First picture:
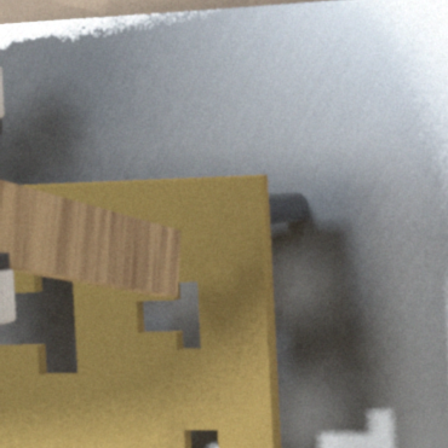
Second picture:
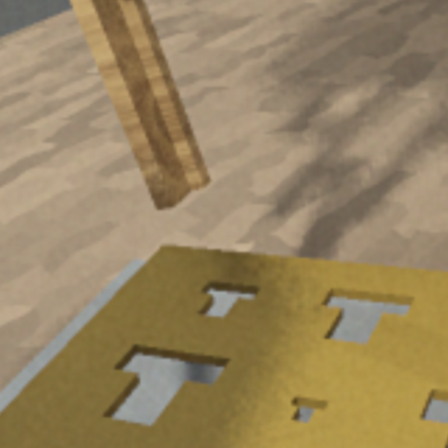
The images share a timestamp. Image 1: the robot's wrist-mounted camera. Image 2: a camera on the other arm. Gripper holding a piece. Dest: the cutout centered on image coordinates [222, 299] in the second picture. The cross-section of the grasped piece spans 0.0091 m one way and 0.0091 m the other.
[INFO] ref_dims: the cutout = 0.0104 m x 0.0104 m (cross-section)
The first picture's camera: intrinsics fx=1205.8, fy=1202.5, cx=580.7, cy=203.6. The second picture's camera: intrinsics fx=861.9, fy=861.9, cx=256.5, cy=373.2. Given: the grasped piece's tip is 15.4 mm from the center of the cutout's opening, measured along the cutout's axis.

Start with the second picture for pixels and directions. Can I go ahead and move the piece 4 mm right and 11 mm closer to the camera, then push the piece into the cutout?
Not yet. Tilt the piece's rear end 10 degrees right and 6 degrees closer to the camera, pivoting on its leading end. Then make that move, and guide it straight in.
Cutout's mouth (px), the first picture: [167, 316]
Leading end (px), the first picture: [149, 264]
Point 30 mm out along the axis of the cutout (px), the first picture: [42, 346]
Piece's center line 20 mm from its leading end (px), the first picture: [59, 244]
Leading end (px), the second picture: [177, 196]
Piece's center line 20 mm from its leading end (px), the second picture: [133, 83]
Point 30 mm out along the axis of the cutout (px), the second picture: [193, 132]
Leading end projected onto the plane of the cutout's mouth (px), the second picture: [193, 274]
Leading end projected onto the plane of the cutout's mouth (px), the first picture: [205, 255]
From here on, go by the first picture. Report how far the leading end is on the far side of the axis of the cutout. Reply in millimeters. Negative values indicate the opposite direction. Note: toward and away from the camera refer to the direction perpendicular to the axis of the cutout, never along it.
-8
